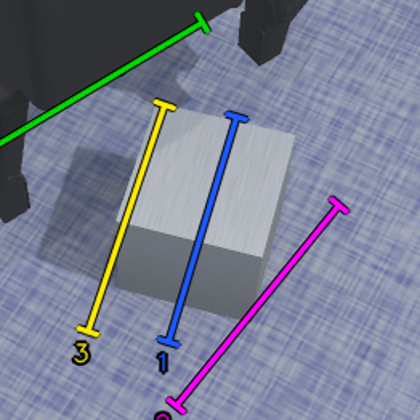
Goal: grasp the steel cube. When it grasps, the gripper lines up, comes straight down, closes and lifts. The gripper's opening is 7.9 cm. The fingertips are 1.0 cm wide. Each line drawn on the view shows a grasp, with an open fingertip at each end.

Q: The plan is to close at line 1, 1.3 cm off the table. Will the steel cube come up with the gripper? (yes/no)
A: yes
